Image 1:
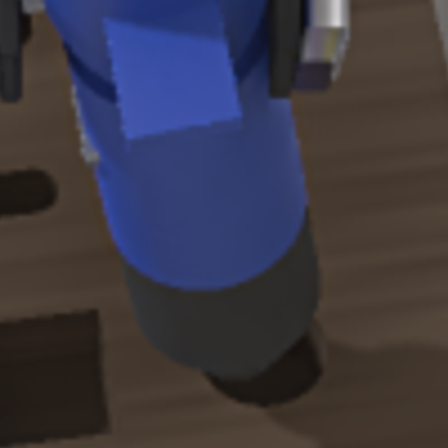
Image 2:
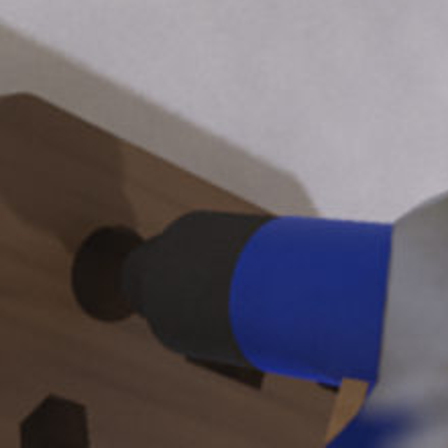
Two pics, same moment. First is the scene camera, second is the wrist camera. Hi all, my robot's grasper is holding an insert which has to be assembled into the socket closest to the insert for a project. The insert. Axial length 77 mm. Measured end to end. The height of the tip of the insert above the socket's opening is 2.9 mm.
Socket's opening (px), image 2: [113, 273]
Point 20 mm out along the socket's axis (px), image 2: [213, 277]
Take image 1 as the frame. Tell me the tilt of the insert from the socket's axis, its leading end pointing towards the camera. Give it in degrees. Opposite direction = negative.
-1
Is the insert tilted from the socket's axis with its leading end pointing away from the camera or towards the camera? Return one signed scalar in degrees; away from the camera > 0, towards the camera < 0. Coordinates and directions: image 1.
1
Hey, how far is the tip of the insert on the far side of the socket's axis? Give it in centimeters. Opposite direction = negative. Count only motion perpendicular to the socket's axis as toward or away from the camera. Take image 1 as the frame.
-0.11
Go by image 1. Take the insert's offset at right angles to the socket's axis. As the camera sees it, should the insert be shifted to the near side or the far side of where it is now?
the far side
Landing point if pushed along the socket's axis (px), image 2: [131, 274]
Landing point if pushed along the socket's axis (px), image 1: [237, 359]
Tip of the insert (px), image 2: [144, 275]
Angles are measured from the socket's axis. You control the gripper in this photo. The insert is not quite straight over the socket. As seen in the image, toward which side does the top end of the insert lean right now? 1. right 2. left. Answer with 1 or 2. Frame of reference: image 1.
2
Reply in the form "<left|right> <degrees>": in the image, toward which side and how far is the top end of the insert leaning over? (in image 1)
left 8
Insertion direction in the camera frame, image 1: [0.03, 0.54, 0.84]
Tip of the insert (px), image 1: [237, 343]
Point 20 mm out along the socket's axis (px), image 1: [269, 229]
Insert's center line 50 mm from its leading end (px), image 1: [167, 25]
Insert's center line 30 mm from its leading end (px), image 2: [331, 299]
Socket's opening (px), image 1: [262, 349]
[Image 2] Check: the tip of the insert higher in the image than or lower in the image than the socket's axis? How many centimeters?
Lower, 0.01 cm
